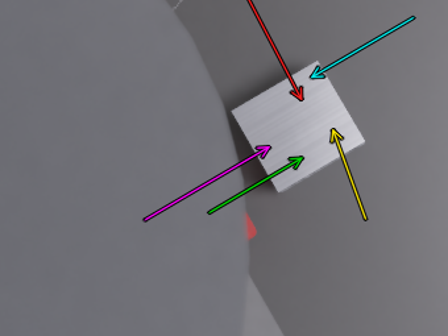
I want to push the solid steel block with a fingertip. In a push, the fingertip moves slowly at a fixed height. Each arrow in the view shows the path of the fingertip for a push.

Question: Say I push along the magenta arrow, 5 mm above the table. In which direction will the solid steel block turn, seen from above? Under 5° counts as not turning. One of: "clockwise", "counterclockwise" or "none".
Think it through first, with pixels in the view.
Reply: The push goes from (145, 219) to (268, 147).
In the view, it goes mostly right.
The center of mass is at (299, 127).
The push's line passes through the center of mass.
Pushing right, through the center of mass, slides it with almost no turn.
Answer: none
